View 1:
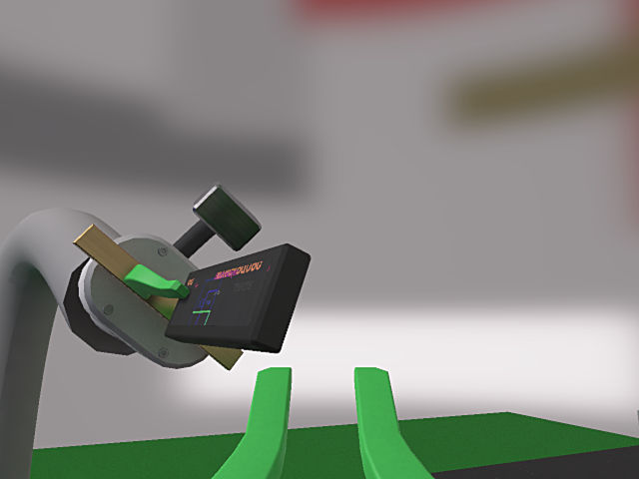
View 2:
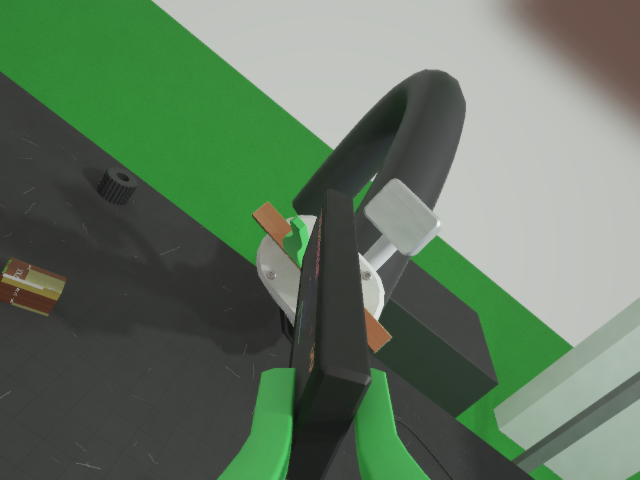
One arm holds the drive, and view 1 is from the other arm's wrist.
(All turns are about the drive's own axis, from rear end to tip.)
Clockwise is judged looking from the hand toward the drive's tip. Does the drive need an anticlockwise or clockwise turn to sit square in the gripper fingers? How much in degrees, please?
anticlockwise, 18.2°
